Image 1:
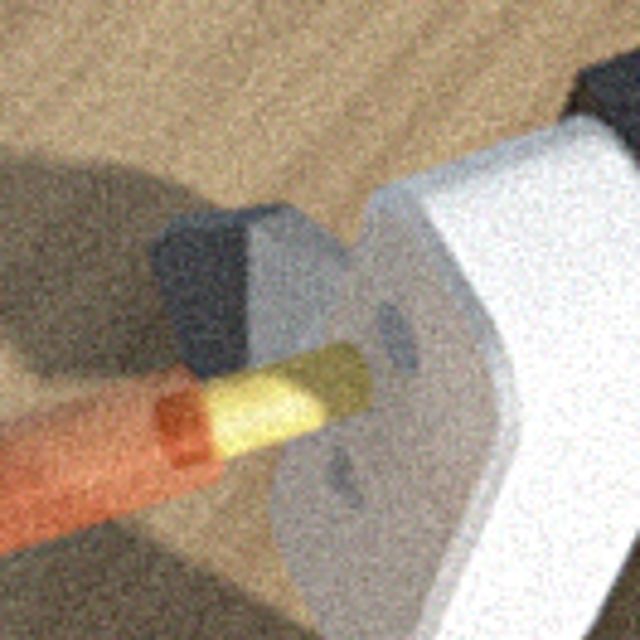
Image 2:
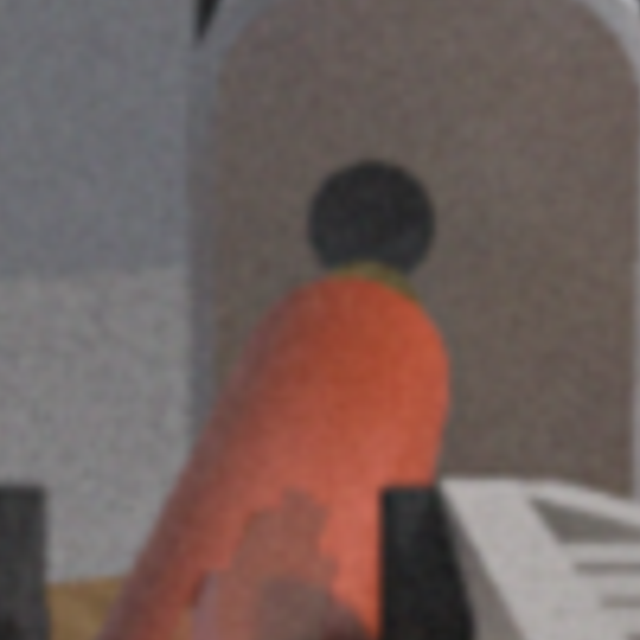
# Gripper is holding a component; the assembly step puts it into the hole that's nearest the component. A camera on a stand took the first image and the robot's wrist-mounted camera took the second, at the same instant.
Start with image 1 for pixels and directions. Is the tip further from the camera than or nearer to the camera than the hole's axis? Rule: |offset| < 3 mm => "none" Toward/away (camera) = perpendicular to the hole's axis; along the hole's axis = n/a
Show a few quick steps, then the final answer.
Tip at [357, 374], hole at [397, 338]
Gap along the axis ≈ 3.2 mm
Pushed straight in, it lands at [385, 364]
Its miss has a component of 20.7 px further from the camera
Scale that way ≈ 4.0 px/mm
Offset = 20.7 / 4.0 = 5.2 mm
Final answer: further
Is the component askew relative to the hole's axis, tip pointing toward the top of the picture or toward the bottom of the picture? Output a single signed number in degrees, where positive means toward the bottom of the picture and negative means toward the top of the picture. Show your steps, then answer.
Tip at [357, 374]
30 mm back along its center line: [80, 461]
If it were straight, that would be at [87, 474]
The difference has a component of 14.6 px toward the top of the picture
At about 10.41 px/mm, that's 14.6 / 10.41 = 1.4 mm
Its rear end leans asin(1.4 / 30) = 3° that way, so its tip points toward the bottom of the picture
Final answer: 3
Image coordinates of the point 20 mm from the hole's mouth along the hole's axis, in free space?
[217, 404]
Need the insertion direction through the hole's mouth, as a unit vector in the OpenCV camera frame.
[0.91, -0.30, 0.29]
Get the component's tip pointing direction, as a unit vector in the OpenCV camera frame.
[0.93, -0.26, 0.26]
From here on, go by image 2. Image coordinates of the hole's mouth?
[371, 224]
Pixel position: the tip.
[364, 321]
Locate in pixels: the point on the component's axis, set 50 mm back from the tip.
[295, 522]
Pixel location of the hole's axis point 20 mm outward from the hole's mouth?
[366, 282]
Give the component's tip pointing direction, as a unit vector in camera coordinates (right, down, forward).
[0.11, -0.27, 0.96]
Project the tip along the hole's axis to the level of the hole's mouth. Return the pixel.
[365, 311]
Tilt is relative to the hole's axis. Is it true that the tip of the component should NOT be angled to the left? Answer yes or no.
no
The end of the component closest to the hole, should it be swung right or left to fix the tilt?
It should be swung left.
